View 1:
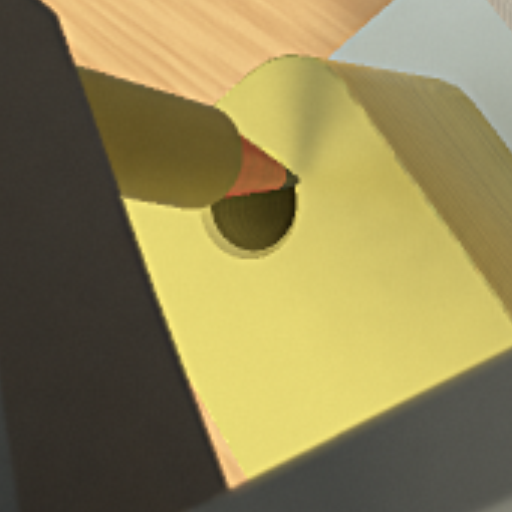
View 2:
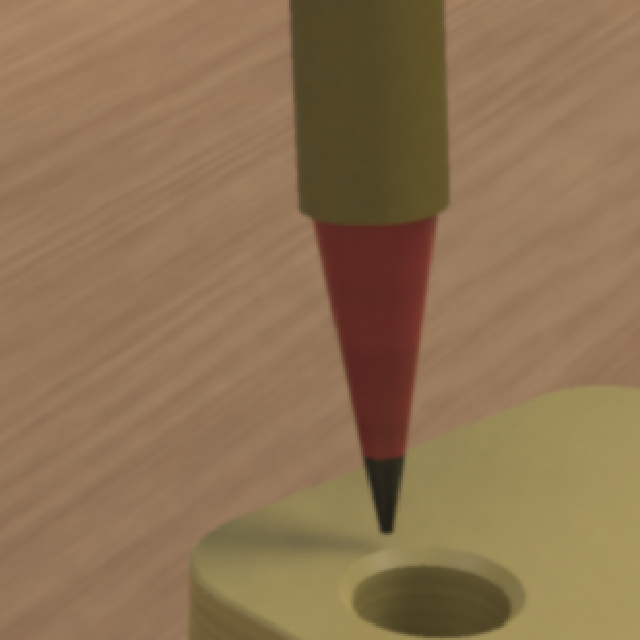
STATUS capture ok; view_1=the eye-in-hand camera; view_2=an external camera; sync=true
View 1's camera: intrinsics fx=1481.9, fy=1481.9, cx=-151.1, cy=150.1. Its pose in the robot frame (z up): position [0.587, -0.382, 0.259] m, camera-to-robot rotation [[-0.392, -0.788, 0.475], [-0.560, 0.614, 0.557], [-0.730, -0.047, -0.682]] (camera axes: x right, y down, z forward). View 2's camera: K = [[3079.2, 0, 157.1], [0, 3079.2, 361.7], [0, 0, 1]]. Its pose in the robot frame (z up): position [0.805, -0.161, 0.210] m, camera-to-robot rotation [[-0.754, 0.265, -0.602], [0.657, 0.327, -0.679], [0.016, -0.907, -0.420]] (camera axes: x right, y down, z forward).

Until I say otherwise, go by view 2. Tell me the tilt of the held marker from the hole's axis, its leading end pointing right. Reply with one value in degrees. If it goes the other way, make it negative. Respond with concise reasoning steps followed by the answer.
Leading end at (386, 531)
30 mm back along its center line: (372, 164)
If it were straight, that would be at (405, 177)
The difference has a component of 34.3 px left
At about 13.29 px/mm, that's 34.3 / 13.29 = 2.6 mm
Its tail end leans asin(2.6 / 30) = 5° that way, so its leading end points right
So: 5

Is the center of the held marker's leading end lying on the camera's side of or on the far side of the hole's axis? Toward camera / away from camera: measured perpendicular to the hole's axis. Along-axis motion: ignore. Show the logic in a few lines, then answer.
View 2: leading end at (386, 531), hole at (432, 591)
View 1: leading end at (295, 181), hole at (248, 201)
Let g be the gap along the axis, d the offset away from view 2's camera, and s the offset to the right in view 2
s ≈ -3.8 mm
In view 2 it looks 4.5 mm out along the axis: 0.88 g + 0.48 d = 4.5
In view 1 it looks -5.5 mm out along the axis: 0.53 g - 0.84 d + 0.12 s = -5.5
Solving: g = 1.4 mm, d = 6.9 mm
So: far side

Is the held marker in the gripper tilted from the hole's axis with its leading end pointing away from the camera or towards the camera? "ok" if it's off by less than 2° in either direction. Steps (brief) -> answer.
If it were straight, the held marker would be seen about 62° from end-on
It's seen about 68° from end-on
Its tail end leans 68 - 62 = 6° away from the camera, so its leading end points towards the camera
So: towards
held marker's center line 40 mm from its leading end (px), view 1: (132, 141)
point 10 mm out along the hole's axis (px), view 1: (202, 199)
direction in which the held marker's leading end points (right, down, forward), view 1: [0.64, 0.12, 0.76]
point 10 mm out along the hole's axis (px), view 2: (439, 475)
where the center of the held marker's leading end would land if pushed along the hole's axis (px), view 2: (386, 546)
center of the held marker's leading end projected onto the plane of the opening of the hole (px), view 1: (301, 181)

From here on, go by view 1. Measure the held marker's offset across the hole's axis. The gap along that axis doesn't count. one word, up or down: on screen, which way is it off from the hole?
up
